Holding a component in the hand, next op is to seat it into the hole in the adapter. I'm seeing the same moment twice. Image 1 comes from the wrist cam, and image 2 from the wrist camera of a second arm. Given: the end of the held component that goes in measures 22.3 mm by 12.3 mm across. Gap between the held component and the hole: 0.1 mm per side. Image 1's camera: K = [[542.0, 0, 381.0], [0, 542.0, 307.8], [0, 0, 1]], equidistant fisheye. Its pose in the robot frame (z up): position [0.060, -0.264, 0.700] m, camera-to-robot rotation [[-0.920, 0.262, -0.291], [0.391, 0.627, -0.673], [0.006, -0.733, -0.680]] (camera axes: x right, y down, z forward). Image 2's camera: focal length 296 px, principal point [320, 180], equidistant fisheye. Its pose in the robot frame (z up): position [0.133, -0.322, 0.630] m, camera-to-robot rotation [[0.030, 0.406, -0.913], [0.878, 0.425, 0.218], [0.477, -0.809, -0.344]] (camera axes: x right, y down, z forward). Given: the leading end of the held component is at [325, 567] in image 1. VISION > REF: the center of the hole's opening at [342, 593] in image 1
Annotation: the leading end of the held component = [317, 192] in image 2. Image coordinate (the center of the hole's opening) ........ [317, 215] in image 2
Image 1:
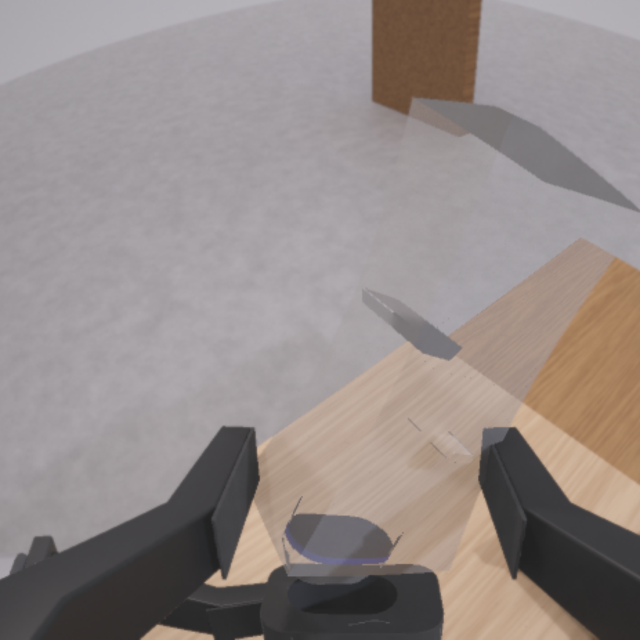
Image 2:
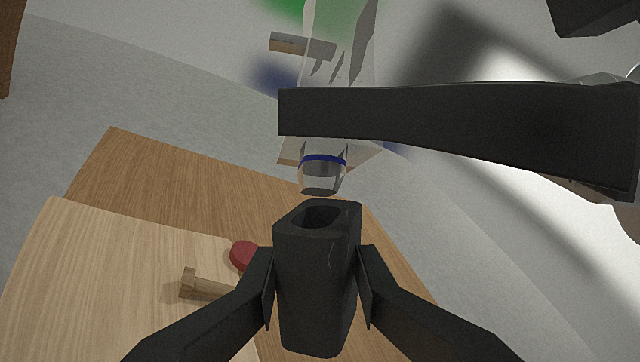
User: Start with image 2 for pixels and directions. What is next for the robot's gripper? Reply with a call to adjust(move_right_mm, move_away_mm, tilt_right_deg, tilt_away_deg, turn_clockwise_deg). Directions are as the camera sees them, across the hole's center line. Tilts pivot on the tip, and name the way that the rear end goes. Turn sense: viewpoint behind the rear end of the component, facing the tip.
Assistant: adjust(-0.2, 3.2, -6, -23, 28)
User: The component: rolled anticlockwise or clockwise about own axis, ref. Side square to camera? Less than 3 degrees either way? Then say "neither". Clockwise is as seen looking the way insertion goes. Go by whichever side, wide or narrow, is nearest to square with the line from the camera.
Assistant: Anticlockwise
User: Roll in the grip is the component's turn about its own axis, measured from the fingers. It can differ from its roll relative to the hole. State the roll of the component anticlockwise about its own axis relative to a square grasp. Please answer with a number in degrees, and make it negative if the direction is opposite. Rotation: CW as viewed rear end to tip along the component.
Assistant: 29
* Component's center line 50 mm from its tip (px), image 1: [442, 343]
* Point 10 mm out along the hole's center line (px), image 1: [340, 557]
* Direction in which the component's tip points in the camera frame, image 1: [-0.42, 0.89, 0.17]
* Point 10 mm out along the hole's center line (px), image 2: [317, 184]
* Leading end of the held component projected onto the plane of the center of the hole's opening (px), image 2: [318, 219]
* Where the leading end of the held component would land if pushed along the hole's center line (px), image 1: [327, 597]
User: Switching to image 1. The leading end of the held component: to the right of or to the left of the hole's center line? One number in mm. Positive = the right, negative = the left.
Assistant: -3.1
